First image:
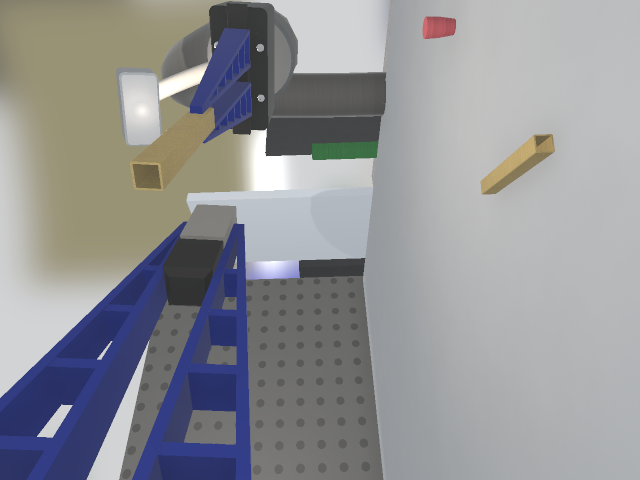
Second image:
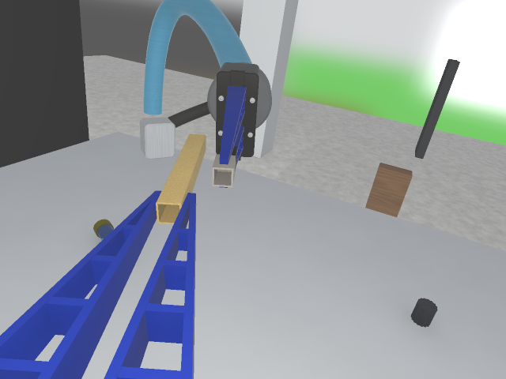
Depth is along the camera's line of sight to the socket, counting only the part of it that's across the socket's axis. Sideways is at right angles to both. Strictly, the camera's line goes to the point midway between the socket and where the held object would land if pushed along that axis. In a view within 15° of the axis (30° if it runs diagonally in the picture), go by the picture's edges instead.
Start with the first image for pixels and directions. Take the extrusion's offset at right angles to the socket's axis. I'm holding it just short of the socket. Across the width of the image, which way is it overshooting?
To the left.
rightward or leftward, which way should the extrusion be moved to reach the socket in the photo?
rightward
